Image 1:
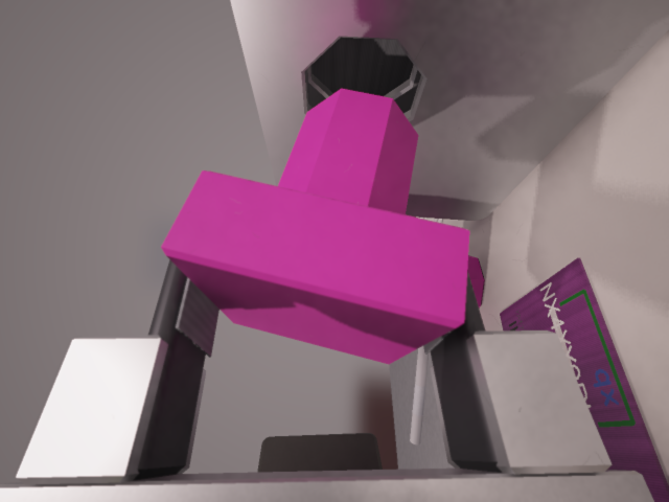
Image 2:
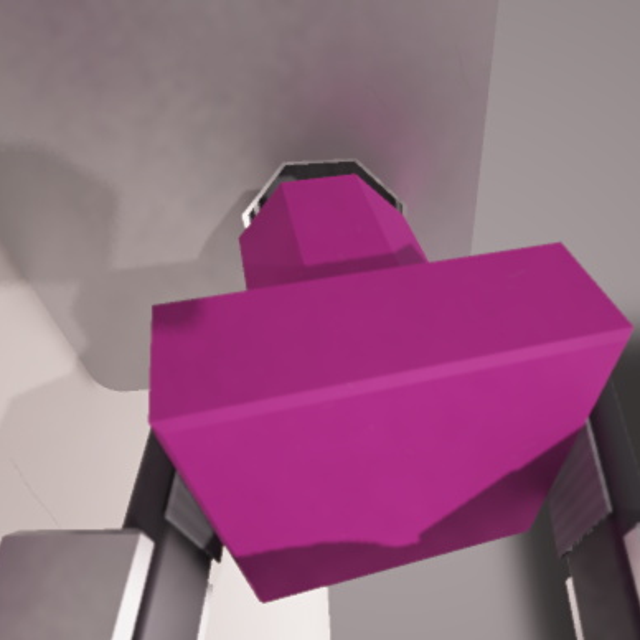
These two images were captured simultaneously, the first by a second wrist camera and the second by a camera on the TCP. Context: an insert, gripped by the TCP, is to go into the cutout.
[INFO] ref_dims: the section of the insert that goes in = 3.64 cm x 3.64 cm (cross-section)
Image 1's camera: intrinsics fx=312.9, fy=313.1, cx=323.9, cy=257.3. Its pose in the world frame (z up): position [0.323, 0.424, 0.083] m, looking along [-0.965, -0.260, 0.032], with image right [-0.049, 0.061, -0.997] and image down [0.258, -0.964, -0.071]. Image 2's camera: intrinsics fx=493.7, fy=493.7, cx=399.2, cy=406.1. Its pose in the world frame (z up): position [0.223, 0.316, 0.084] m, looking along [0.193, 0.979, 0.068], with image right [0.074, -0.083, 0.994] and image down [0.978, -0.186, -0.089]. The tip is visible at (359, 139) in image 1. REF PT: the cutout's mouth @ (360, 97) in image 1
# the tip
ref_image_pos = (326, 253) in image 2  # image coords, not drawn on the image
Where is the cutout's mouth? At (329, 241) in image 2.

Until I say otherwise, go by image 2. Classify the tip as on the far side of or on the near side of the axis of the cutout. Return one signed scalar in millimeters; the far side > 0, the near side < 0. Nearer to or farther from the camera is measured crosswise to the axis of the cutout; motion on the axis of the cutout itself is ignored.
-4.7

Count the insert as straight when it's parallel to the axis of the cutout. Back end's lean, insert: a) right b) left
a

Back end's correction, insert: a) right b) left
b

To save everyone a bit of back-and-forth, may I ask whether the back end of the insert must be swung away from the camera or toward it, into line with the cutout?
Toward

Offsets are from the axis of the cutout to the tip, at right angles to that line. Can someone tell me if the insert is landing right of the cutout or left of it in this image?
It's landing left of it.

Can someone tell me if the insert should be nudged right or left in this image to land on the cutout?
It should be nudged right.
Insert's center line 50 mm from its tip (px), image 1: (323, 269)
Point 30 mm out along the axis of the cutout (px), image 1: (357, 168)
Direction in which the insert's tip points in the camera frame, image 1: [0.25, -0.87, 0.42]
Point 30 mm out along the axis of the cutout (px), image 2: (332, 312)
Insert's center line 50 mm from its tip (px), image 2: (381, 418)
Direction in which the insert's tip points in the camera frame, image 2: [-0.28, -0.75, 0.60]
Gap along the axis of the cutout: 13.8 mm
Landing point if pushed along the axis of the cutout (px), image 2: (325, 223)
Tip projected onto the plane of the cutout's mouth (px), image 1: (361, 108)

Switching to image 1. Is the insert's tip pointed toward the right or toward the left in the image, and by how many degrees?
Toward the right, 9°
